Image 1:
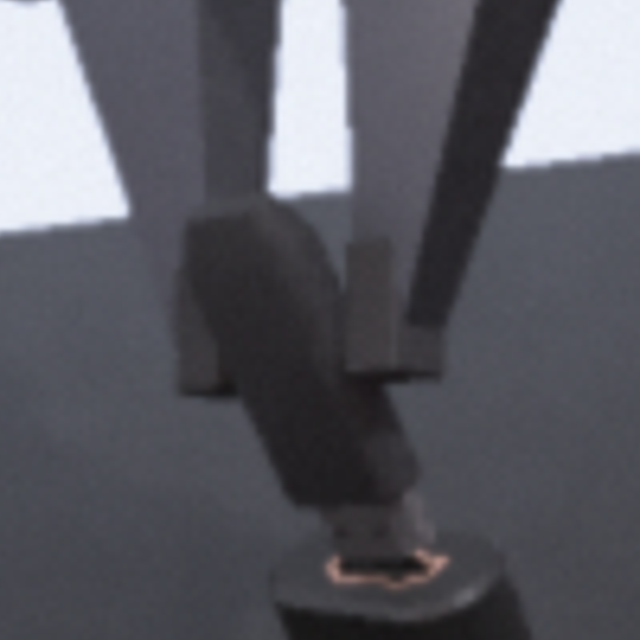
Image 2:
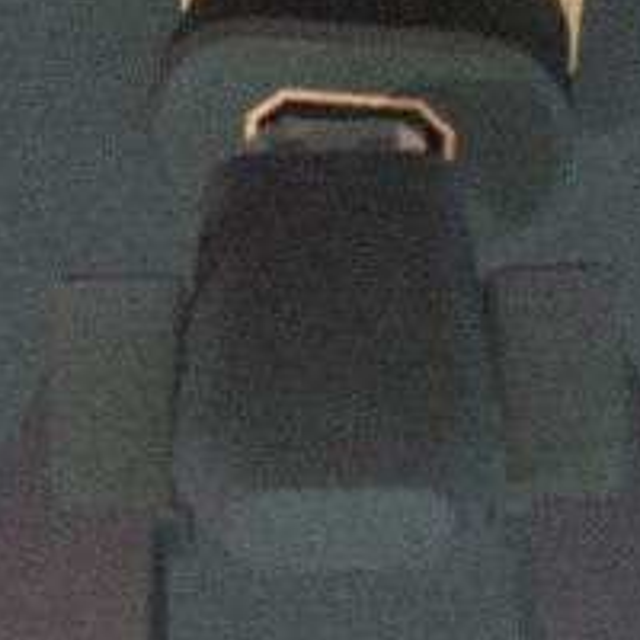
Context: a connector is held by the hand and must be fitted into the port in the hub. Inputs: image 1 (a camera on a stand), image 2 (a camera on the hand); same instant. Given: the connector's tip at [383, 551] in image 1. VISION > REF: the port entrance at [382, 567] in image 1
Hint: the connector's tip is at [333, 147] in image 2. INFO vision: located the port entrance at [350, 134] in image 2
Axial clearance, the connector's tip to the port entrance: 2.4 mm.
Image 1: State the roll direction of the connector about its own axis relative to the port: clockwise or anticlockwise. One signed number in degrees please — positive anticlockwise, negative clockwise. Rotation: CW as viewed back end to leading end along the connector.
+3.5
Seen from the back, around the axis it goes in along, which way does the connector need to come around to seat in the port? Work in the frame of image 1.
Clockwise
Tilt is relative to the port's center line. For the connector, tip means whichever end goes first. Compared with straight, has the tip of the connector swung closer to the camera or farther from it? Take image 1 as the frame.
closer
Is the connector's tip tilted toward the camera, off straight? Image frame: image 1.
Yes.
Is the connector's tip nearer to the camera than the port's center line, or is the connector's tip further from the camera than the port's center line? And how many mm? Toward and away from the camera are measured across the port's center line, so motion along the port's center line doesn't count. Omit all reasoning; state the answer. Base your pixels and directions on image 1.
Nearer, 0.7 mm
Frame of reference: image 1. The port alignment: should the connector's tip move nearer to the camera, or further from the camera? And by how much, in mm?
Further, 0.7 mm
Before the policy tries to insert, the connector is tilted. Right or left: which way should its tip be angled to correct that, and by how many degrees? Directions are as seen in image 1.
Left, 4.3 degrees
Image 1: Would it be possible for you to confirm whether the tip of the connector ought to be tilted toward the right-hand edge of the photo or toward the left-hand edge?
It ought to be tilted toward the left-hand edge.
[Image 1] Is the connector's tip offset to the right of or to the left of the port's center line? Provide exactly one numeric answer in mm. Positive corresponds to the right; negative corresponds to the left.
+0.8
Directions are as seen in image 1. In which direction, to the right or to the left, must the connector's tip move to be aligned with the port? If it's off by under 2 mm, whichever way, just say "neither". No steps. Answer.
neither
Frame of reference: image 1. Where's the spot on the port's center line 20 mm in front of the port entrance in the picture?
[333, 430]
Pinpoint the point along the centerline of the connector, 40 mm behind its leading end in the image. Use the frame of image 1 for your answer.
[255, 266]
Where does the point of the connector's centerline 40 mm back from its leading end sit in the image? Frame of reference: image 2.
[339, 445]
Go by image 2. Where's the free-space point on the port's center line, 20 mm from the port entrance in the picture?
[322, 255]
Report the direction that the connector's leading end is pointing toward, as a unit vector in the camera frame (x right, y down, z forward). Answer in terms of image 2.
[-0.02, -0.56, 0.83]
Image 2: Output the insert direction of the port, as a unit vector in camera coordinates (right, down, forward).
[0.09, -0.55, 0.83]
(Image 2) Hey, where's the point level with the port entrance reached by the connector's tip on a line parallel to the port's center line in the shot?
[336, 134]
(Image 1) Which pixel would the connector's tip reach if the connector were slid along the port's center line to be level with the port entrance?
[389, 567]
